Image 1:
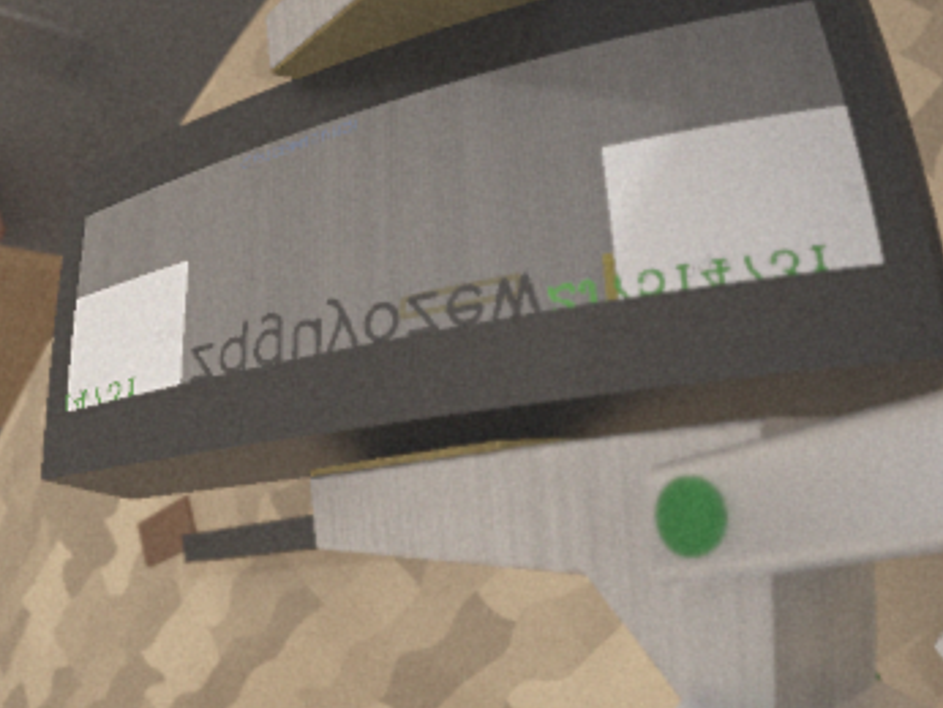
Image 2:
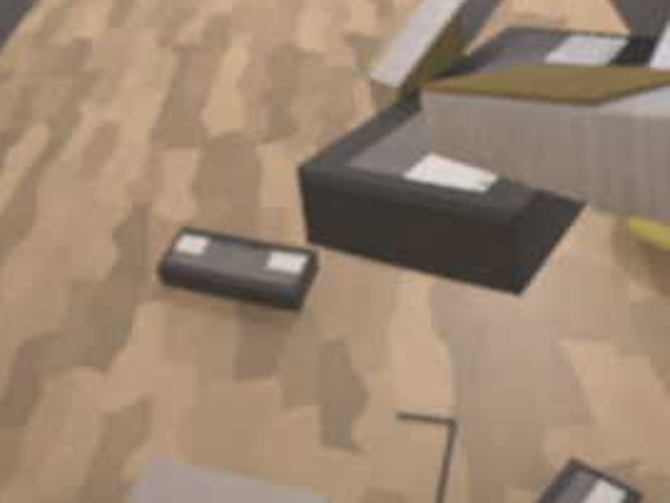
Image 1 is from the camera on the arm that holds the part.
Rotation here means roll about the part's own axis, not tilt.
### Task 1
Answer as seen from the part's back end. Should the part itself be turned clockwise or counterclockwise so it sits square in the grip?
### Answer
Counterclockwise
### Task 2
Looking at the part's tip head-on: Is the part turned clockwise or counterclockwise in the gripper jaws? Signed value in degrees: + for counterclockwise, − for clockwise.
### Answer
+12
